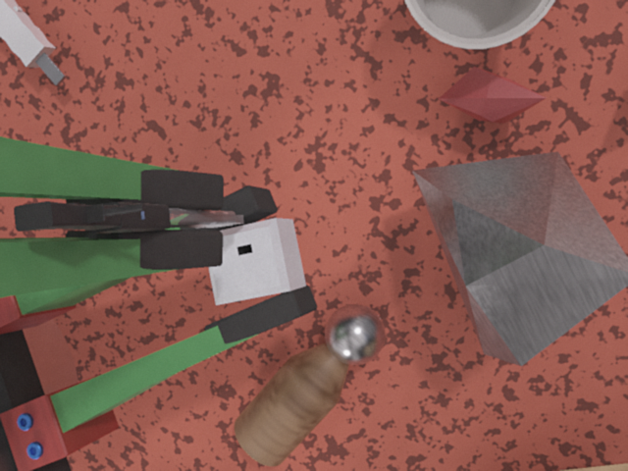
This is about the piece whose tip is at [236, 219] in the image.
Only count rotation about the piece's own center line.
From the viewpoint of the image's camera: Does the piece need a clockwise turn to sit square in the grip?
Yes
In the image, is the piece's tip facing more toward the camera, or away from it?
Away
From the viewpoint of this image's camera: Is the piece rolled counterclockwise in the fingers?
Yes
